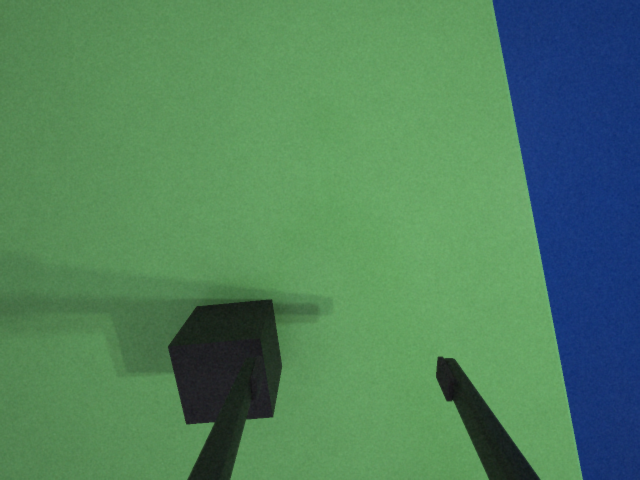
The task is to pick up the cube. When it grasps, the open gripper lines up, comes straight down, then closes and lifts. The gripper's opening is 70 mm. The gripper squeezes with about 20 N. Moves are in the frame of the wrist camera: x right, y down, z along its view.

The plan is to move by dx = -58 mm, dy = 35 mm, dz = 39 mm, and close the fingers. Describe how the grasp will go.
The fingers miss it, and close on air.
